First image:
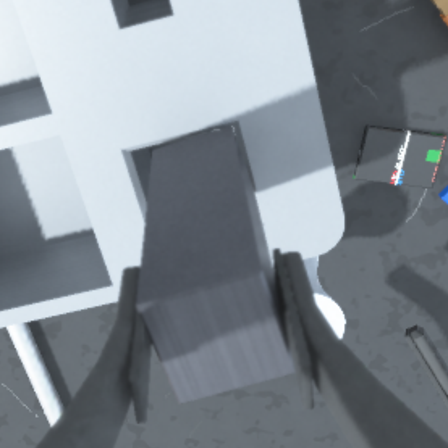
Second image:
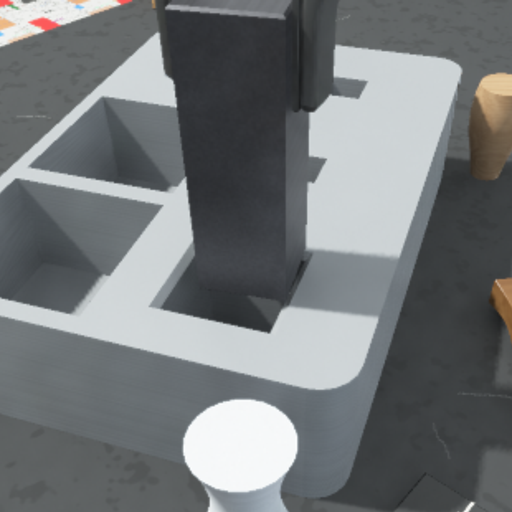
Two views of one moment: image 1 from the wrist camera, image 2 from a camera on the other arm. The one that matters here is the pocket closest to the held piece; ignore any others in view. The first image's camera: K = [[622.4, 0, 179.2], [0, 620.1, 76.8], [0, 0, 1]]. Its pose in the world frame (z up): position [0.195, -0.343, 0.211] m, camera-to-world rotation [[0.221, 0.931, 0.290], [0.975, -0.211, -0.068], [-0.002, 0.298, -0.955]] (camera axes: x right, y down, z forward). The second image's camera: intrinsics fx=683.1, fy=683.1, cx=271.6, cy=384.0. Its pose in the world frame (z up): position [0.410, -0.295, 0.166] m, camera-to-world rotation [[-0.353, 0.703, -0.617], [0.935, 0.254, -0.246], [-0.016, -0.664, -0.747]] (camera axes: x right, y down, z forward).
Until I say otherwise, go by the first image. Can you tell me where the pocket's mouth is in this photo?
(194, 187)
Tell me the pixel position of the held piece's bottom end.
(204, 172)
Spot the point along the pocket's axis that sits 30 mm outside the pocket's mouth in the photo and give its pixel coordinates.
(197, 244)
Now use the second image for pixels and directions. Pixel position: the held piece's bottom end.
(254, 268)
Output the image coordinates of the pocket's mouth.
(234, 278)
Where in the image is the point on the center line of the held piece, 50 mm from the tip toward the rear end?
(246, 86)
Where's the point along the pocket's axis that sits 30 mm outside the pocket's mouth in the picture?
(227, 180)
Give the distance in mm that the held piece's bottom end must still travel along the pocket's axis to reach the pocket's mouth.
1.0 mm
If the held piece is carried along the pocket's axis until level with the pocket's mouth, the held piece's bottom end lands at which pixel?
(254, 271)
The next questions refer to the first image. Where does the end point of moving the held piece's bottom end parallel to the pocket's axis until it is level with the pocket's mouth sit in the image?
(204, 171)
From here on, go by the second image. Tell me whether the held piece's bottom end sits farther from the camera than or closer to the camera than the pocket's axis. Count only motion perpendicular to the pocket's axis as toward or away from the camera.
farther
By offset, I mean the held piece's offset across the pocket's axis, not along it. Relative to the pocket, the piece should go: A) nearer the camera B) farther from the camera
A
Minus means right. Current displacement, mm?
-5.6 mm
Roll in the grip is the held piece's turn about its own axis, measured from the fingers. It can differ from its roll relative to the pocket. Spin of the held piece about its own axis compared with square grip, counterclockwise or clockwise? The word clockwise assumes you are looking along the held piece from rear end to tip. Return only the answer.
counterclockwise
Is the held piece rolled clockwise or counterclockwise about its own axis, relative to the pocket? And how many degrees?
counterclockwise, 4 degrees
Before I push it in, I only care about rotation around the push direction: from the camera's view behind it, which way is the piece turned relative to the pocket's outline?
Counterclockwise
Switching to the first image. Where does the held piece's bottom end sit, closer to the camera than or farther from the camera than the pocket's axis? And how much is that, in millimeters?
closer, 5.2 mm
